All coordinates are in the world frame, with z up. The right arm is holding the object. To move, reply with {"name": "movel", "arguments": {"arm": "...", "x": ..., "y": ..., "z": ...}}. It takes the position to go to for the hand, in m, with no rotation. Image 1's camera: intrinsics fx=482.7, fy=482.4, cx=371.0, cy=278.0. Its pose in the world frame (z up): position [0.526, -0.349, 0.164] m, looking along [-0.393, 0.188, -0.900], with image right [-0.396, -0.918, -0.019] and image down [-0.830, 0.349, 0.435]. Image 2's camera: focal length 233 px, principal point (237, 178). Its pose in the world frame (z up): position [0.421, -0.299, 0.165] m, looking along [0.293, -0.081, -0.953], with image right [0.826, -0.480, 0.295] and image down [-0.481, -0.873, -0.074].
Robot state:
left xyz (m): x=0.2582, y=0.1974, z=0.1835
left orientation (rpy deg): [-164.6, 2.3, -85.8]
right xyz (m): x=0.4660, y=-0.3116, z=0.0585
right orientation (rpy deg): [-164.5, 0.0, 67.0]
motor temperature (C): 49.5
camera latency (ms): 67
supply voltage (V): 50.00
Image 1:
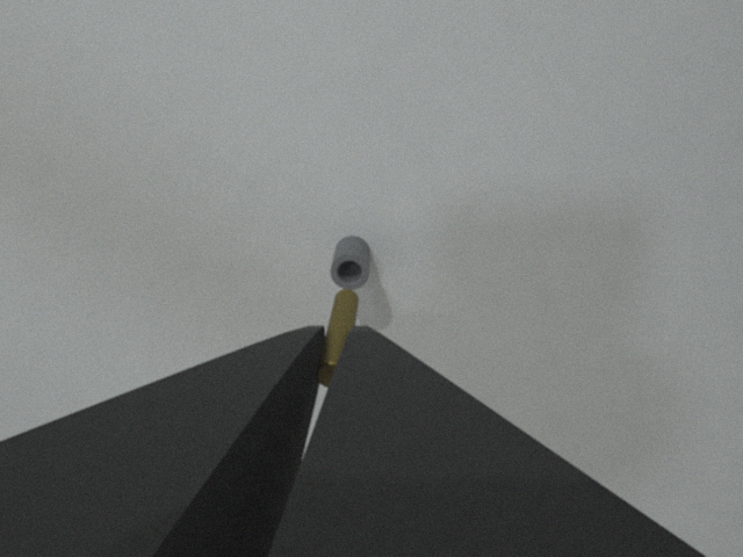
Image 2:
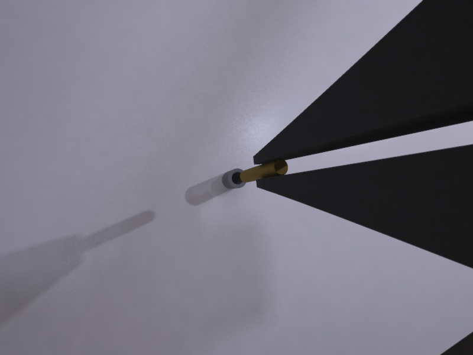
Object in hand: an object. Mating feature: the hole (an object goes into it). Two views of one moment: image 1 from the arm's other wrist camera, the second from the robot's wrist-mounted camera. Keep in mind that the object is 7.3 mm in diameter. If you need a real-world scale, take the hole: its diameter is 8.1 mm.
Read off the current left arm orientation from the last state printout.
[-164.6, 2.3, -85.8]
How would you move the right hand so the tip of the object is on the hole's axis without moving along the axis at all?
{"name": "movel", "arguments": {"arm": "right", "x": 0.4667, "y": -0.3117, "z": 0.0585}}
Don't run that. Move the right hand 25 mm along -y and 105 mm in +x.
{"name": "movel", "arguments": {"arm": "right", "x": 0.5710, "y": -0.3366, "z": 0.0585}}
